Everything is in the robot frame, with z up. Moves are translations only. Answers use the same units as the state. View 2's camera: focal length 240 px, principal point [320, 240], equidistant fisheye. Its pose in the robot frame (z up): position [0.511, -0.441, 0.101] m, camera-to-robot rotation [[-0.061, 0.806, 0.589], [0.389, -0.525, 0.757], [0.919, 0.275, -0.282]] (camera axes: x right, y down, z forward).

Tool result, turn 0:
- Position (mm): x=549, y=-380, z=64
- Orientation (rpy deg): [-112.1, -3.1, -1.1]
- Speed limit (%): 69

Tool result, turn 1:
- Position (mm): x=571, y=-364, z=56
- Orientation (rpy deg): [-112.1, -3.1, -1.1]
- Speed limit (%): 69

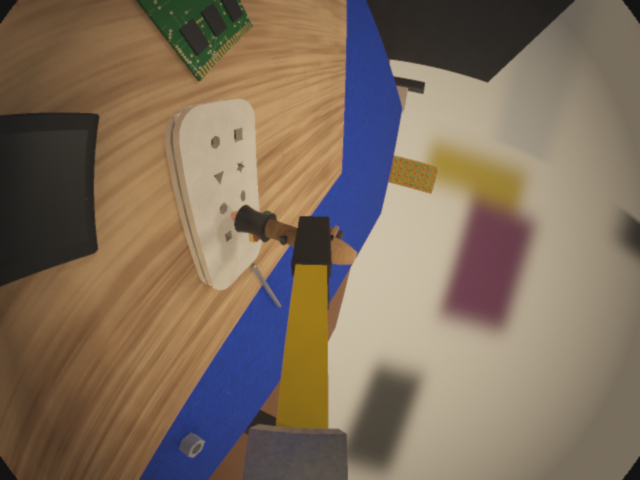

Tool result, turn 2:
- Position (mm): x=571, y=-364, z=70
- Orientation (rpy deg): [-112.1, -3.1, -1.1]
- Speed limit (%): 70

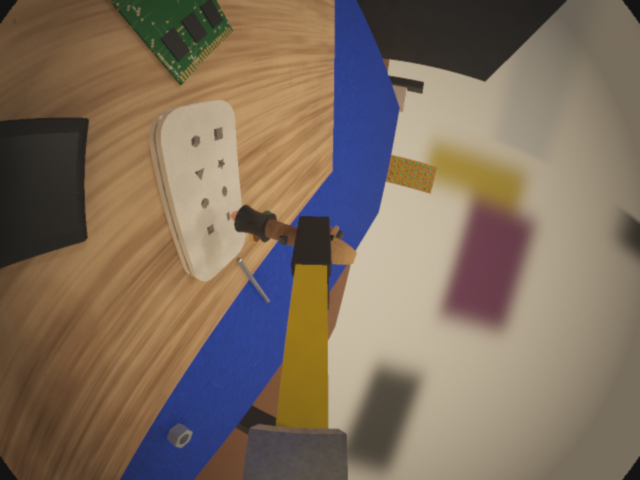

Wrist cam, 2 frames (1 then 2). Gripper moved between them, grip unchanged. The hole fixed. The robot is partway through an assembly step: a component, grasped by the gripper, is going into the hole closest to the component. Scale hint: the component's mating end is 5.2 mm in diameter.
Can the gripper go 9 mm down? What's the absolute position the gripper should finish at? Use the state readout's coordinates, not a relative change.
x=571, y=-364, z=61
